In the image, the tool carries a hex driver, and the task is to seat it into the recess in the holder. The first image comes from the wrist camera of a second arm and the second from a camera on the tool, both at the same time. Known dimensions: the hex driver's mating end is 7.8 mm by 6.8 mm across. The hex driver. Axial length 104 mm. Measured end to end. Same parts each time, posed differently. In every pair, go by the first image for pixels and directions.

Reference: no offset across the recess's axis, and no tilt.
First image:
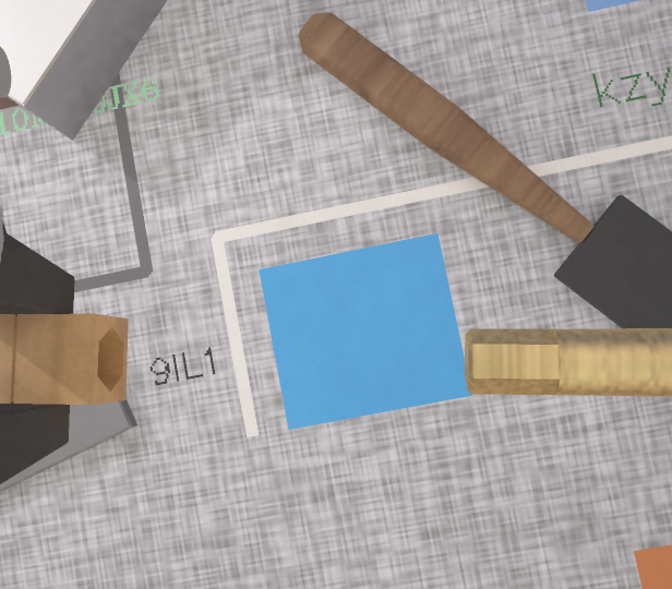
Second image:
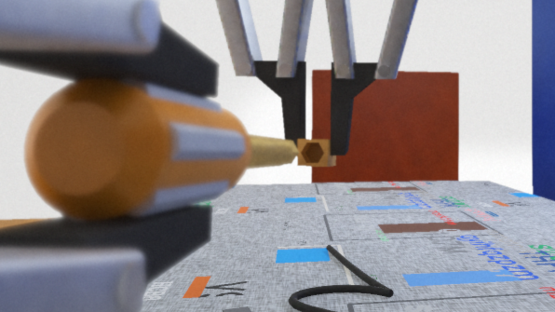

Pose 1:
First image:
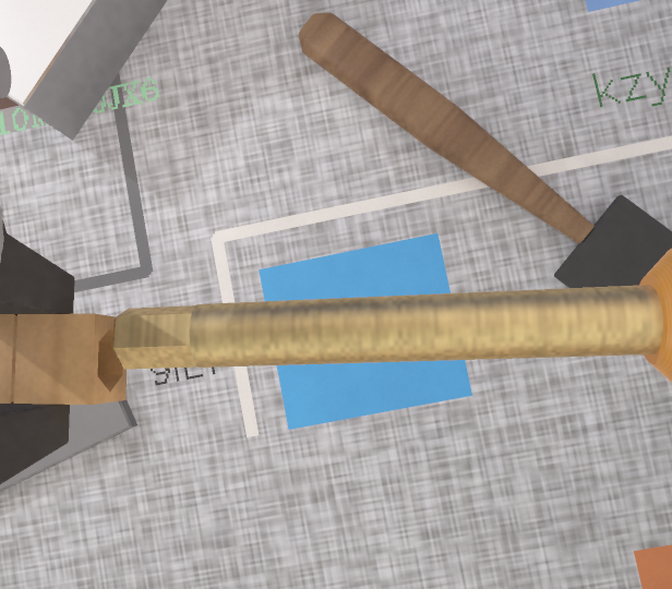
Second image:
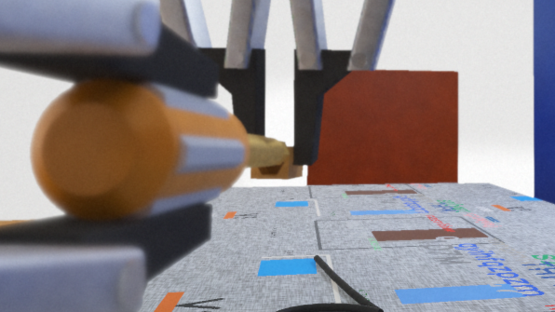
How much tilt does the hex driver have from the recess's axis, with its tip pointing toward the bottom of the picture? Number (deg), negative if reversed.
2
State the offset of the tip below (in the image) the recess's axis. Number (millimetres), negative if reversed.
-2.6
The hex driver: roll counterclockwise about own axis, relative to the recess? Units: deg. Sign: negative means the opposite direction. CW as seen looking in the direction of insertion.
-11
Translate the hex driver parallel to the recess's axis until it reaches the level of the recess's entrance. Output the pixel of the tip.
(100,338)
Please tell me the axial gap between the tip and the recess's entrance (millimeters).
2.9
